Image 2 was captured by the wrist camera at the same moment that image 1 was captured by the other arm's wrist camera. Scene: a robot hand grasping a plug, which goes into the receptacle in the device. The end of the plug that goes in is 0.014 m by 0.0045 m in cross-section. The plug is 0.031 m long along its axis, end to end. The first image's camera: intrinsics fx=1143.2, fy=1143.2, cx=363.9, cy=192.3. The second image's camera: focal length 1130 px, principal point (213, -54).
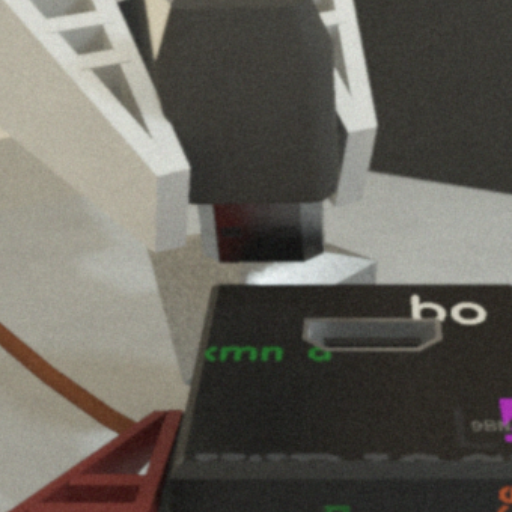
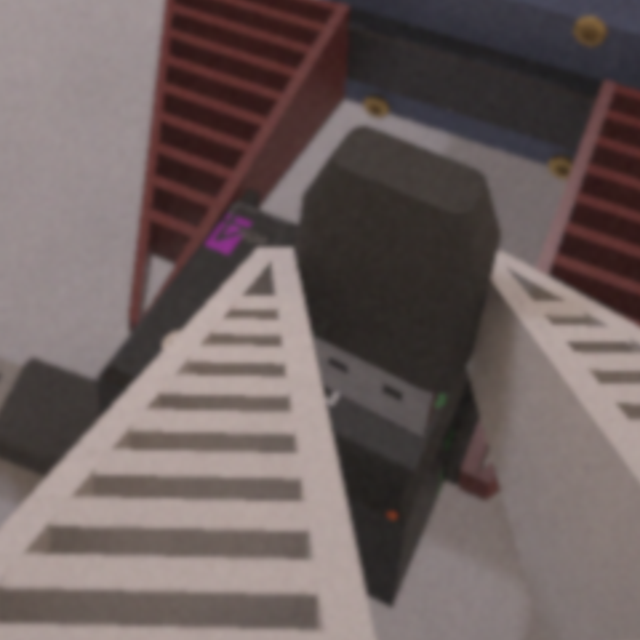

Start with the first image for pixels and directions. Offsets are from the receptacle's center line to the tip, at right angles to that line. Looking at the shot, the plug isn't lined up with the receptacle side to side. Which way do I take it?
Right

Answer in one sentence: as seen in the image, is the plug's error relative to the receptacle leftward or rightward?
Its error is leftward.

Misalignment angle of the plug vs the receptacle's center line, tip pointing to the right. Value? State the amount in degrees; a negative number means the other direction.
2

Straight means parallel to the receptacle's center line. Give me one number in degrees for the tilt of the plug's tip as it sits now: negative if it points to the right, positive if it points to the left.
-2°

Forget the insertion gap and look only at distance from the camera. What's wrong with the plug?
Too far from the camera.

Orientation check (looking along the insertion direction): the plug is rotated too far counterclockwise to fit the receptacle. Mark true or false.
False

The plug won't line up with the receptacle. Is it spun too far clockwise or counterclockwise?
It's spun 2° too far clockwise.

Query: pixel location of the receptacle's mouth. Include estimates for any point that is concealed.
(372, 334)

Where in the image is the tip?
(264, 253)

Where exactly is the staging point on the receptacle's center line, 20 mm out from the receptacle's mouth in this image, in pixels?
(373, 180)

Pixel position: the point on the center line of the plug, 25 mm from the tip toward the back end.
(245, 51)

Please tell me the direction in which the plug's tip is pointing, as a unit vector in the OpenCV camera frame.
[0.04, 0.88, 0.48]

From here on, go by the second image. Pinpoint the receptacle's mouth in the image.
(281, 358)

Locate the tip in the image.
(369, 390)

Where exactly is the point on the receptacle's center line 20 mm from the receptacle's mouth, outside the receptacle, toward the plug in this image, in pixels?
(289, 231)

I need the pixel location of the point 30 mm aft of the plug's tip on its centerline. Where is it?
(407, 176)

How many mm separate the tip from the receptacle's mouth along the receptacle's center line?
7.6 mm

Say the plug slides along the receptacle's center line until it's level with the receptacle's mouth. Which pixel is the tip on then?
(363, 438)

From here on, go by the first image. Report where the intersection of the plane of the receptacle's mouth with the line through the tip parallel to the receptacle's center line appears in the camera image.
(266, 308)

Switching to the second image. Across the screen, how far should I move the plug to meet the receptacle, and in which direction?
10.0 mm to the left
